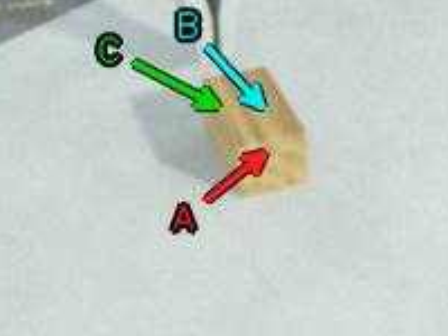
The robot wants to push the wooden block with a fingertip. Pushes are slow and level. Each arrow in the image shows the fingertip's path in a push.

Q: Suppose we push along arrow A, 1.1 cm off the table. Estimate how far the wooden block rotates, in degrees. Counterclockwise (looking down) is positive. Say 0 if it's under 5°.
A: 38
